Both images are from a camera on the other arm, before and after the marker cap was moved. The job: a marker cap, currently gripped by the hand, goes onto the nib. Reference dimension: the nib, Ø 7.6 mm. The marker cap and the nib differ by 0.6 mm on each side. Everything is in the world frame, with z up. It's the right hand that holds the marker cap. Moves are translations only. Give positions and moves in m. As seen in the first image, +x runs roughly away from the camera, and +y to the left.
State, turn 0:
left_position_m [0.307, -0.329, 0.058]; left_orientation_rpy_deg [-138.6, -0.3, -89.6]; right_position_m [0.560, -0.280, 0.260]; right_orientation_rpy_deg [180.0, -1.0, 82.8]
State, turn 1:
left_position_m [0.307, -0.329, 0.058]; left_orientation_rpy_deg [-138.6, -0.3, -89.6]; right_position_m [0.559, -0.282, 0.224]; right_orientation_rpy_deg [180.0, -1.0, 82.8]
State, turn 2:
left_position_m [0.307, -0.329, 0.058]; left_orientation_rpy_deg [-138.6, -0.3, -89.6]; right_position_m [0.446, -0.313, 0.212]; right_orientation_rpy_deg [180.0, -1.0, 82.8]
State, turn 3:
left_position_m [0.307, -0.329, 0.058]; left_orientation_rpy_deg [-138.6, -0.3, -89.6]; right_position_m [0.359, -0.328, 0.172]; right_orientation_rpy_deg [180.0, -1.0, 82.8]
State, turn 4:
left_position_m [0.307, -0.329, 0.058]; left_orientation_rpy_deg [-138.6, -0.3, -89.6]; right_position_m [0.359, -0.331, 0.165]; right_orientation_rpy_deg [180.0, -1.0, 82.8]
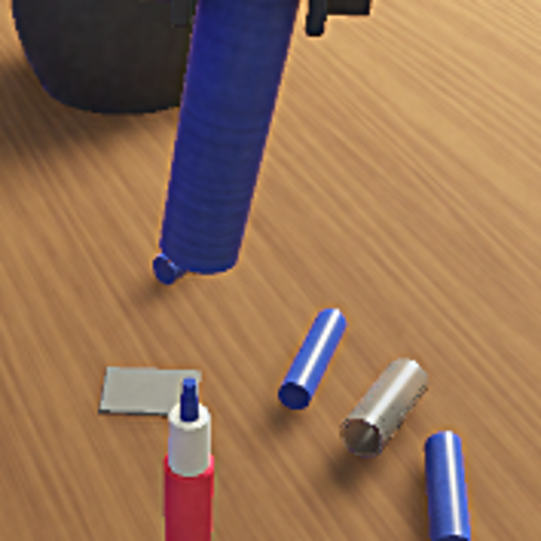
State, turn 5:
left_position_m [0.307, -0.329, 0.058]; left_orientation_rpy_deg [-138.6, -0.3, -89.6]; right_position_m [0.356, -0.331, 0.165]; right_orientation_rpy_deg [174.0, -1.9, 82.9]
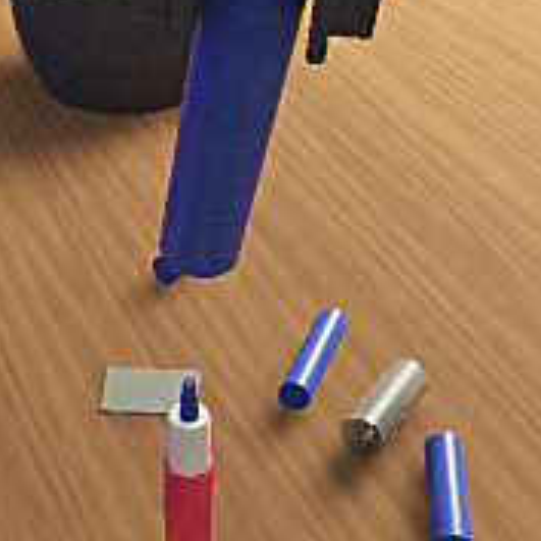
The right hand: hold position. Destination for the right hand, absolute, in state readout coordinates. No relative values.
[0.356, -0.331, 0.165]
